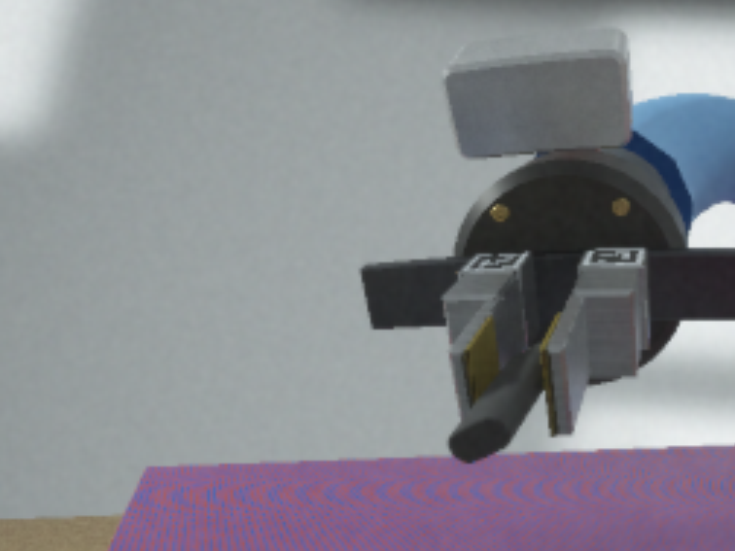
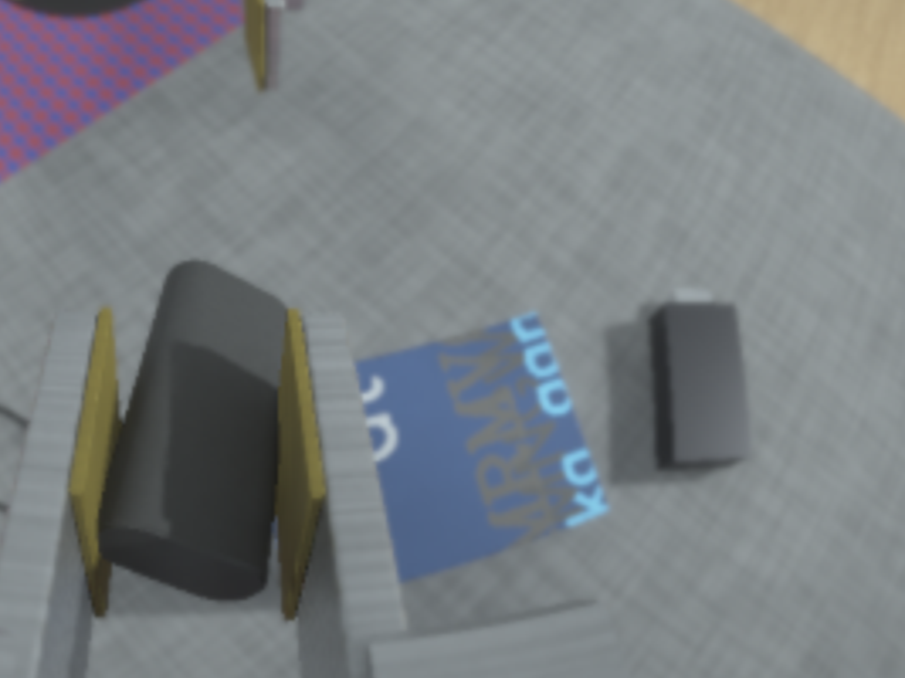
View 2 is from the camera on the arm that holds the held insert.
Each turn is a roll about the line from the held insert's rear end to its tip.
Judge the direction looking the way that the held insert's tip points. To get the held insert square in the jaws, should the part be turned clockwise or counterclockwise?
counterclockwise
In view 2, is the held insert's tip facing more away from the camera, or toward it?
away
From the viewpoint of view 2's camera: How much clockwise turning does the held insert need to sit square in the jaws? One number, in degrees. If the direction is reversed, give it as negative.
-29
